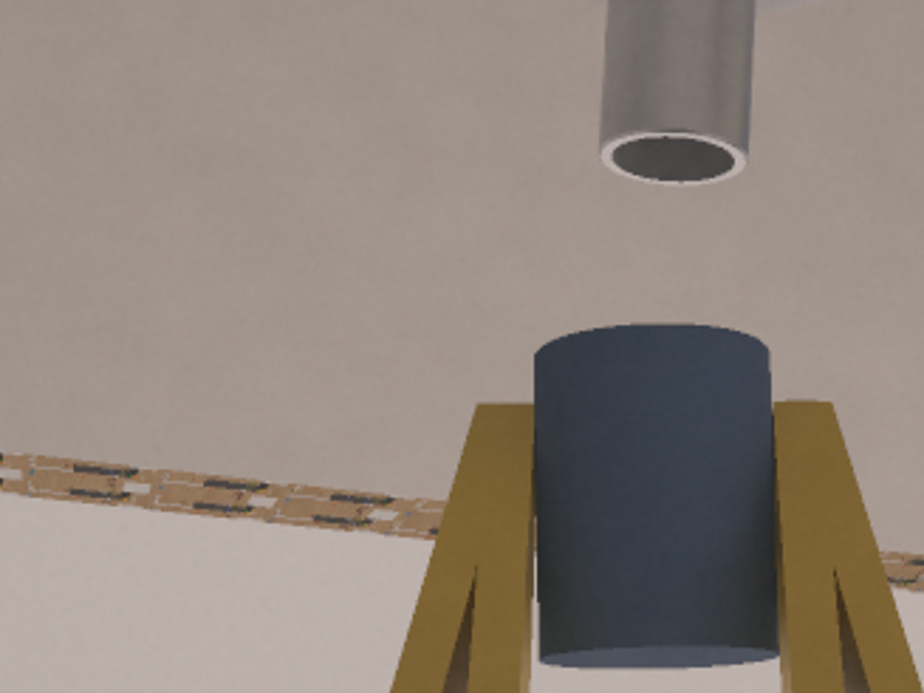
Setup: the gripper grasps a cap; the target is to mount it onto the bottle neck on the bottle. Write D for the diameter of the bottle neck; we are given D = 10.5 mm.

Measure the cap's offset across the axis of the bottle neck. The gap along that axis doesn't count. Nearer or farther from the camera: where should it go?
farther
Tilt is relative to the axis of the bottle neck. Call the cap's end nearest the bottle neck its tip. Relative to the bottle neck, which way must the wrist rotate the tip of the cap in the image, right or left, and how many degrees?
Right, 4.5 degrees
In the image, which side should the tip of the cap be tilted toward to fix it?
Right
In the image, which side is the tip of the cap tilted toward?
Left
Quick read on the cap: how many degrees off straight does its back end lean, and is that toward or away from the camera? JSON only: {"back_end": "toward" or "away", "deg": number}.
{"back_end": "away", "deg": 1.9}
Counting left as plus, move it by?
-1 mm
